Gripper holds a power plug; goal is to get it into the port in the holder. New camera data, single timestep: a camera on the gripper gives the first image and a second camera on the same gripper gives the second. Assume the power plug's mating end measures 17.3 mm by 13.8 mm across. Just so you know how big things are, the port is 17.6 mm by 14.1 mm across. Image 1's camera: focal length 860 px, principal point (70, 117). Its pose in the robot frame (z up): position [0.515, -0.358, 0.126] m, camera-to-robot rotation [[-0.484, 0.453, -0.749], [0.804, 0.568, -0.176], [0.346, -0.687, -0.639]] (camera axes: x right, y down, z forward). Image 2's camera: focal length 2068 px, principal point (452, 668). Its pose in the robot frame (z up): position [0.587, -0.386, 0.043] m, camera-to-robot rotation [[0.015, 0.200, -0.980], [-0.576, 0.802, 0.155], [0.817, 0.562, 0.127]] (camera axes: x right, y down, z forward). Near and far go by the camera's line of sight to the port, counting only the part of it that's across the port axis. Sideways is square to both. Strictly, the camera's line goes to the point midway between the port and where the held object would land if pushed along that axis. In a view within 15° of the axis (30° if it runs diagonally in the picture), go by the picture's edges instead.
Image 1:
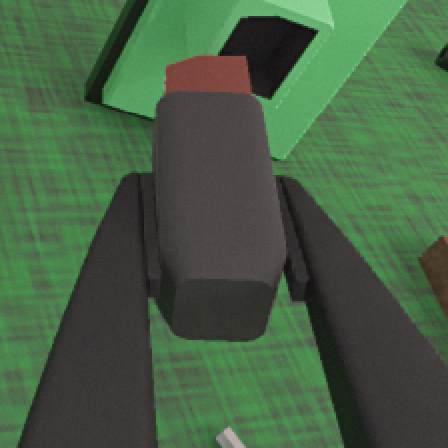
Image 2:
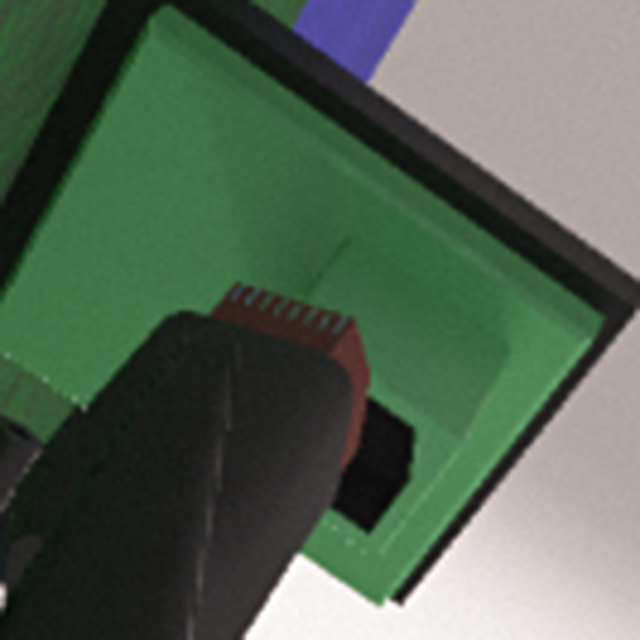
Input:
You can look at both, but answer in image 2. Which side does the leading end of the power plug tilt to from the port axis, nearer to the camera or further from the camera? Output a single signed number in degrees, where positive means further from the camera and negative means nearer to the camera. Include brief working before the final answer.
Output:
Leading end at (285, 361)
10 mm back along its center line: (251, 407)
If it were straight, that would be at (251, 406)
The difference has a component of 0.3 px further from the camera
At about 8.9 px/mm, that's 0.3 / 8.9 = 0.0 mm
Its rear end leans asin(0.0 / 10) = 0° that way
So: 0
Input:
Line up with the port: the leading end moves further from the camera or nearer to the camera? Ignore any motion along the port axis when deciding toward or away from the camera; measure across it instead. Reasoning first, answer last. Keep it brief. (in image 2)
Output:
Image 2: leading end at (285, 361), port at (332, 441)
Image 1: leading end at (201, 91), port at (259, 54)
Let g be the gap along the axis, d the offset away from image 2's camera, and s the offset to the right in image 2
s ≈ -8.3 mm
In image 2 it looks -4.0 mm out along the axis: 0.55 g + 0.84 d + 0.03 s = -4.0
In image 1 it looks -11.3 mm across the axis (right is positive): 0.81 d + 0.59 s = -11.3
Solving: g = 5.3 mm, d = -7.9 mm
So: further
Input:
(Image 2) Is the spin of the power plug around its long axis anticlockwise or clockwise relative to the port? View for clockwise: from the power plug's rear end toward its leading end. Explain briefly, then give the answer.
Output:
Across its leading end, its midline runs from (202, 335) to (369, 387)
Matched to the port, that would run from (211, 309) to (358, 412)
So it's rolled about 21° anticlockwise
So: anticlockwise
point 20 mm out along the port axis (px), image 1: (272, 128)
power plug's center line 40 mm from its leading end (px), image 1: (217, 265)
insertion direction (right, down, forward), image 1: [0.06, -0.66, 0.75]
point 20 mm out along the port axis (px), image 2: (269, 538)
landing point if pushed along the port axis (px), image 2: (302, 339)
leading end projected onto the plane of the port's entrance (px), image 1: (199, 73)
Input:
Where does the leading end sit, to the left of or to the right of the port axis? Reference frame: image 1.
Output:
left
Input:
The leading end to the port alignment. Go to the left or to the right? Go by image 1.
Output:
right
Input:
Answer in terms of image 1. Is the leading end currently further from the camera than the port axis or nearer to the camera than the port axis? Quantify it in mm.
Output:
further, 2.7 mm
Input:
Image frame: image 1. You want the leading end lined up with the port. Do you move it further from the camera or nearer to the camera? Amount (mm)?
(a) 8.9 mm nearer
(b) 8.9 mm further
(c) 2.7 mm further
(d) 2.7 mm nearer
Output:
d
